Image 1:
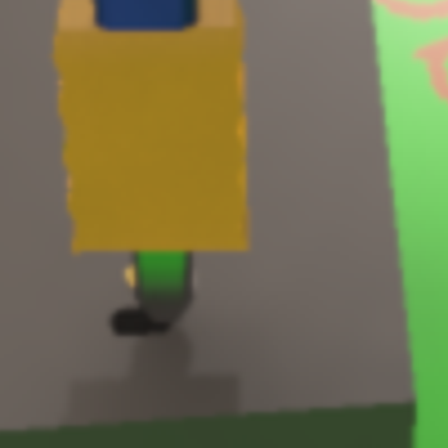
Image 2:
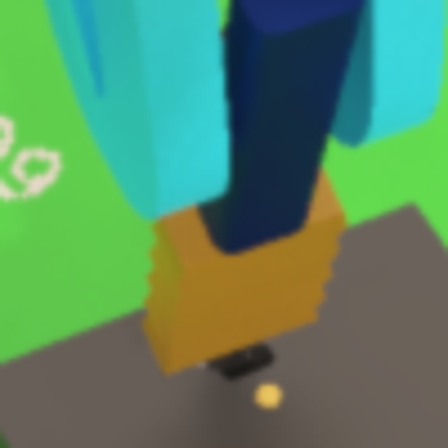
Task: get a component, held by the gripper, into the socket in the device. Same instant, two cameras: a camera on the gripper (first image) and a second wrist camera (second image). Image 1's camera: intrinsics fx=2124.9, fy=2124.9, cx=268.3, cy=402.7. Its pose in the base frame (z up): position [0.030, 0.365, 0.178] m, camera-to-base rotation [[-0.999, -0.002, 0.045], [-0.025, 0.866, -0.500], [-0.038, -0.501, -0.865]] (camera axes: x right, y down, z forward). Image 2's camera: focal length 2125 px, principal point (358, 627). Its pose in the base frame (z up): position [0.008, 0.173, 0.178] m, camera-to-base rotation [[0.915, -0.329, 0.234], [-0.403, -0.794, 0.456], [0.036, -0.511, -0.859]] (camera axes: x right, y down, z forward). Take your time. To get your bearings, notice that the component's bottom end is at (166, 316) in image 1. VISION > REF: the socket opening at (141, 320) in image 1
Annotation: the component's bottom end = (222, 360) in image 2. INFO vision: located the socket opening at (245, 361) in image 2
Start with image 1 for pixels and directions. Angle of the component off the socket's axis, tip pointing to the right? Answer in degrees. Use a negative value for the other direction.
-4
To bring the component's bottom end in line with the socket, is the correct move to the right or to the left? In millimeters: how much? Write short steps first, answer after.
Tip at (166, 316), socket at (141, 320)
Gap along the axis ≈ 0.9 mm
Pushed straight in, it lands at (167, 322)
Its miss has a component of 25.1 px to the right
Scale that way ≈ 12.67 px/mm
Offset = 25.1 / 12.67 = 2.0 mm
=> Left, 2.0 mm
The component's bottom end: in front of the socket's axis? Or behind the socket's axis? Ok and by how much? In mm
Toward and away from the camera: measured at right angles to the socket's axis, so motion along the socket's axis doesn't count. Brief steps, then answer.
Image 1: tip at (166, 316), socket at (141, 320)
Image 2: tip at (222, 360), socket at (245, 361)
Let g be the gap along the axis, d the offset away from image 1's camera, and s the offset to the right in image 1
s ≈ 2.0 mm
In image 1 it looks 0.0 mm out along the axis: 0.54 g + 0.84 d - 0.01 s = 0.0
In image 2 it looks 0.1 mm out along the axis: 0.61 g - 0.67 d - 0.42 s = 0.1
Solving: g = 0.9 mm, d = -0.6 mm
=> In front, 0.6 mm
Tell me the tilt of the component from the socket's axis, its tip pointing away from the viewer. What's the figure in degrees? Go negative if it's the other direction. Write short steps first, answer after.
Tip at (166, 316)
20 mm back along its center line: (153, 105)
If it were straight, that would be at (143, 164)
The difference has a component of 63.9 px away from the viewer
At about 11.19 px/mm, that's 63.9 / 11.19 = 5.7 mm
Its top leans asin(5.7 / 20) = 17° that way, so its tip points toward the viewer
=> -17
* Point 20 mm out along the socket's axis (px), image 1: (115, 170)
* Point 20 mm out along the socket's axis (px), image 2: (243, 197)
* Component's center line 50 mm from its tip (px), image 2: (285, 53)
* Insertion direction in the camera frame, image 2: [-0.04, 0.51, 0.86]
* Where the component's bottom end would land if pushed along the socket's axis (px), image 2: (222, 367)
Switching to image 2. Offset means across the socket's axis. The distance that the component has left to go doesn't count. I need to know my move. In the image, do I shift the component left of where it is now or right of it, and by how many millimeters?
Right of it, 2.0 mm
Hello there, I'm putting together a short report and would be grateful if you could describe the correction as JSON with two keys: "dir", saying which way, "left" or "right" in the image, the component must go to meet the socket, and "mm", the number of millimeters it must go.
{"dir": "right", "mm": 2.0}
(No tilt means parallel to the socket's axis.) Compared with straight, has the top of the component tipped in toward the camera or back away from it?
It has tipped 16 degrees in toward the camera.
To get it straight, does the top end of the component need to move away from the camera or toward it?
Away
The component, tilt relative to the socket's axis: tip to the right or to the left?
Left
